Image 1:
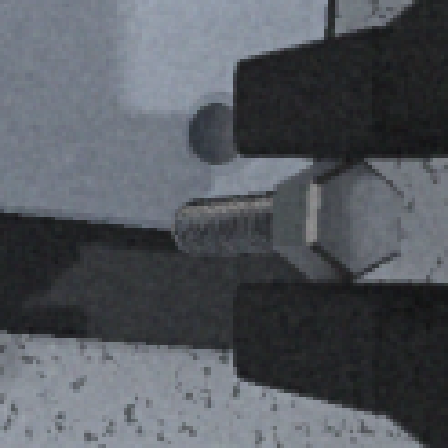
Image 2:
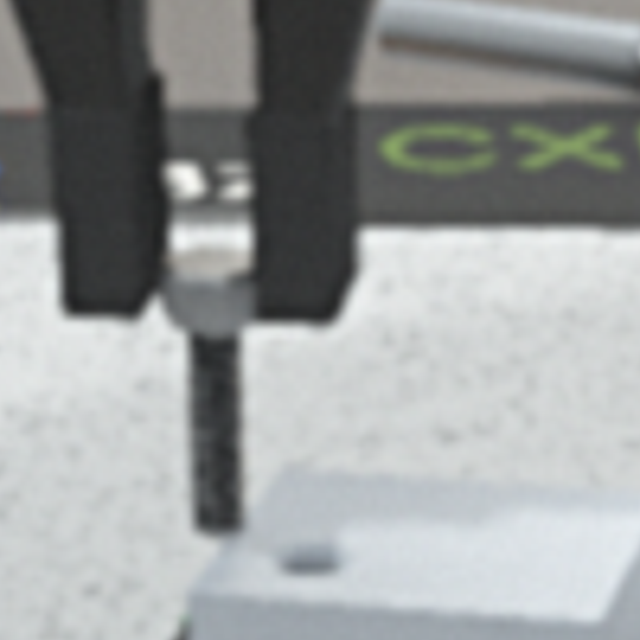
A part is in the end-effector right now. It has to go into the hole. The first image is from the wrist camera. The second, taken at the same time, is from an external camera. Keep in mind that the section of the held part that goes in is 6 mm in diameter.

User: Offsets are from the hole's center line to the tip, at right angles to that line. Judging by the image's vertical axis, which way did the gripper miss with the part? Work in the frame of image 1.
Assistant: Down
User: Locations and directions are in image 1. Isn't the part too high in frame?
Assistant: No
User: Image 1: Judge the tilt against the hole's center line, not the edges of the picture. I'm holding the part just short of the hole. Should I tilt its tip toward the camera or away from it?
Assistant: Away from the camera.
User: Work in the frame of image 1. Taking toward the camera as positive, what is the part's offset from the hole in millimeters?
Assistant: 4.5 mm
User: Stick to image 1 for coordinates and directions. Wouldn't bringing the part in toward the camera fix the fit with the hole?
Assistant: No
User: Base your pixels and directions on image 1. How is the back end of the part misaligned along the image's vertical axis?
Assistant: Tilted up
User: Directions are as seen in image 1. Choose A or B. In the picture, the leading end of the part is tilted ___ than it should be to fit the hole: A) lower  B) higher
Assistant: A
